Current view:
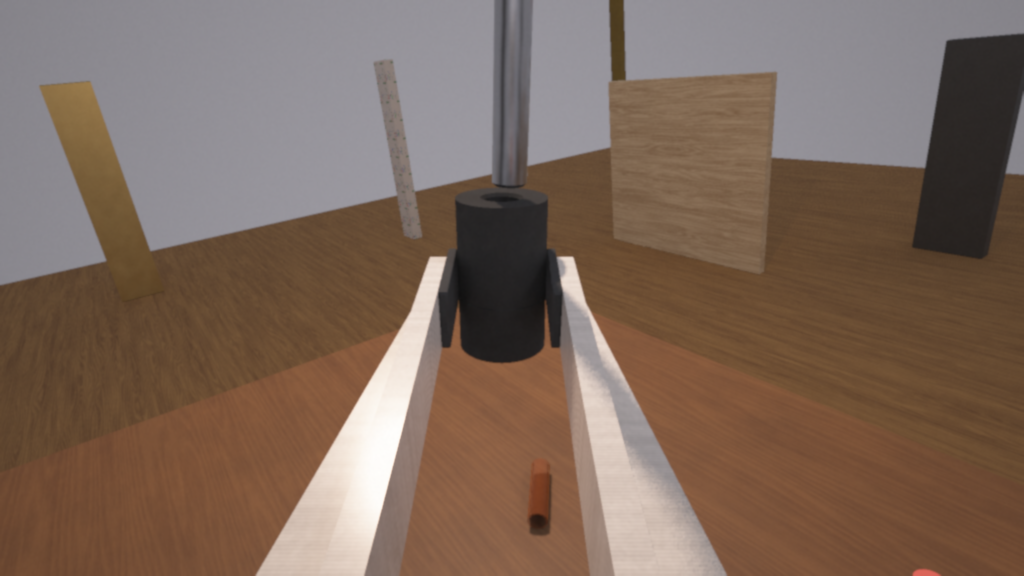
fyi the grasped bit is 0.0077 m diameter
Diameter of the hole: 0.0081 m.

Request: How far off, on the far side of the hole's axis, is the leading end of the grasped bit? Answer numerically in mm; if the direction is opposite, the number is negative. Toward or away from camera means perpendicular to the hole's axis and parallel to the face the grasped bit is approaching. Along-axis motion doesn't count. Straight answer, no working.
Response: -1.9
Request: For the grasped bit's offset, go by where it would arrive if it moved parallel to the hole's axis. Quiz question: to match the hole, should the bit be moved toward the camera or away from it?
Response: Away from it
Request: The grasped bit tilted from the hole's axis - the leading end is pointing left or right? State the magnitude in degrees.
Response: 1° left
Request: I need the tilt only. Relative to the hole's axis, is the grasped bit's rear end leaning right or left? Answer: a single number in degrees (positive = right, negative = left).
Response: 1
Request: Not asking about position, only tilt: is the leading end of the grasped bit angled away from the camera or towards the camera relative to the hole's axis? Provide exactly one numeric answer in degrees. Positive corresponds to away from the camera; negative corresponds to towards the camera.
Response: -1
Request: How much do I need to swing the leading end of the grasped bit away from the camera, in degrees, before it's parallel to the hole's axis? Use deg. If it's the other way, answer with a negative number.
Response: 1
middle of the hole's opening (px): [501, 197]
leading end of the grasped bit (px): [509, 185]
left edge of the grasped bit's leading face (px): [495, 185]
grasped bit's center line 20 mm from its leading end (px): [511, 88]
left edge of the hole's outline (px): [483, 197]
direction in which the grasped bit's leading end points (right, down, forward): [-0.02, 0.93, 0.36]
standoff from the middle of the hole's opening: 2.9 mm
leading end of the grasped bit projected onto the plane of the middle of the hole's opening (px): [509, 198]
